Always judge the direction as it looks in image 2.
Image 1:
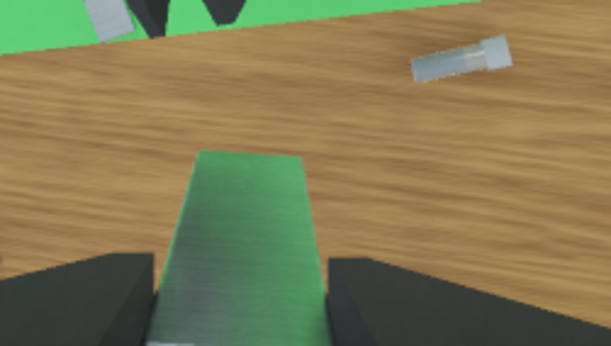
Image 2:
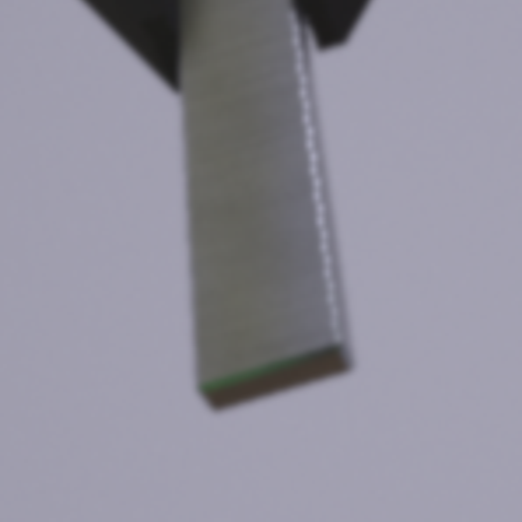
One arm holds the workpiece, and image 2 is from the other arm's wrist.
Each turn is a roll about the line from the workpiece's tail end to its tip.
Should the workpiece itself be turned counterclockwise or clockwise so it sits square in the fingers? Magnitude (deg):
Clockwise, 2 degrees
